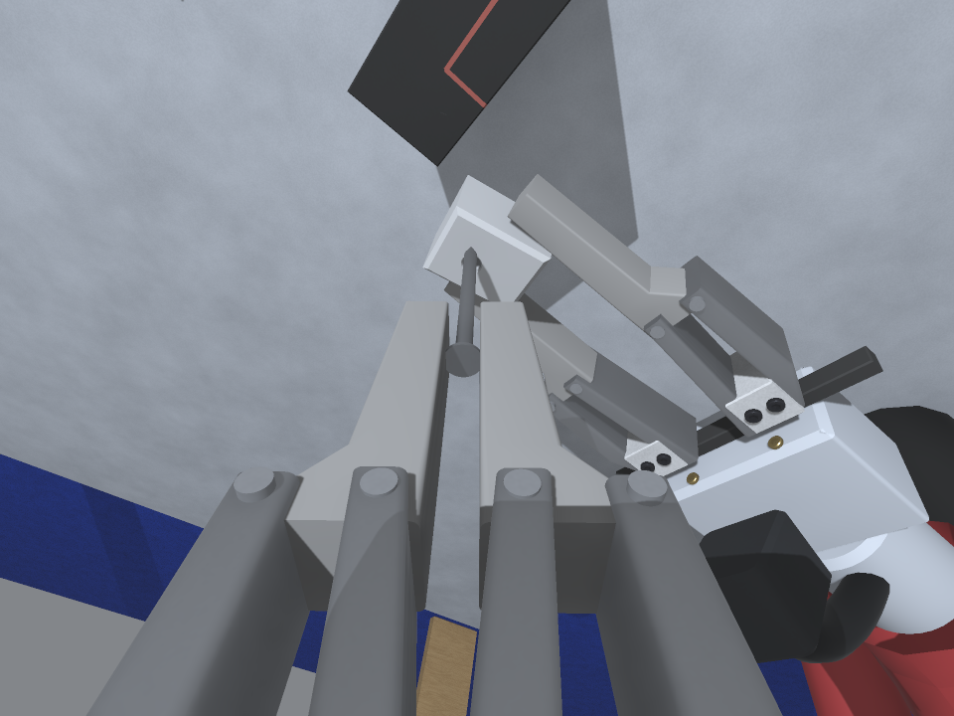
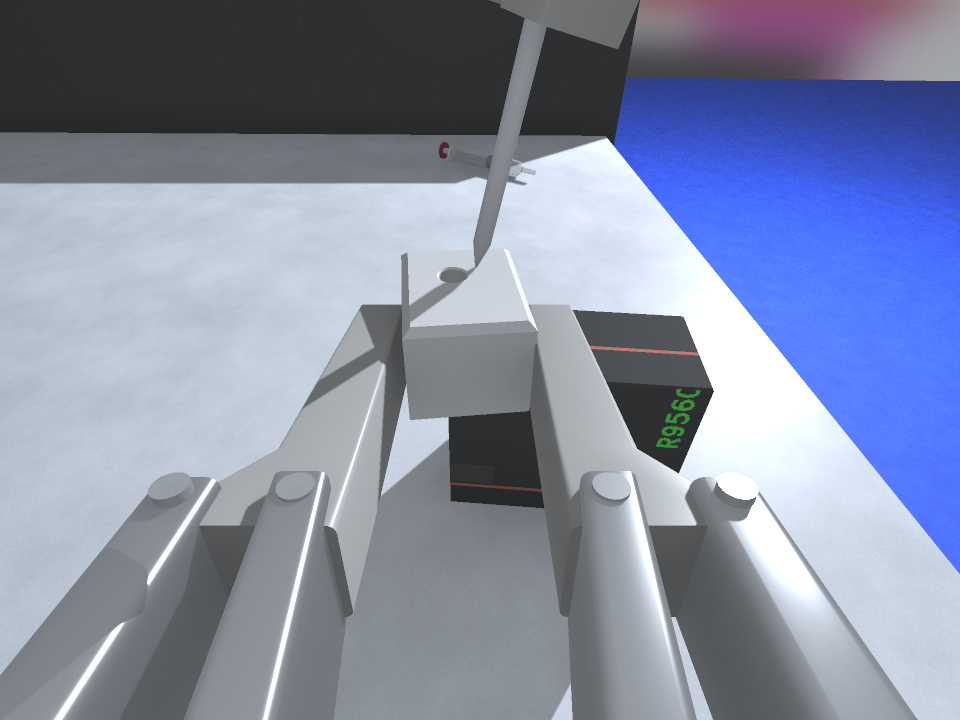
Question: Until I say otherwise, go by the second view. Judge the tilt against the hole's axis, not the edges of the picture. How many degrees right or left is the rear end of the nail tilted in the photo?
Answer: 11° right.
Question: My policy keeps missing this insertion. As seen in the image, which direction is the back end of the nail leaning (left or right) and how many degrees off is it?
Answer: Right, 11 degrees
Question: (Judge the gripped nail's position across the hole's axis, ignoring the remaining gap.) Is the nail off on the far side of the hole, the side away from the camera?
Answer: Yes
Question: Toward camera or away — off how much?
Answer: 3.5 mm away from the camera.
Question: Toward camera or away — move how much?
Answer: 3.5 mm toward the camera.
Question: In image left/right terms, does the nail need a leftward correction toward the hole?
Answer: Yes
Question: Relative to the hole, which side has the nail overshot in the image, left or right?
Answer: Right
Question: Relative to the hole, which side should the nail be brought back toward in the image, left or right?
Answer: Left
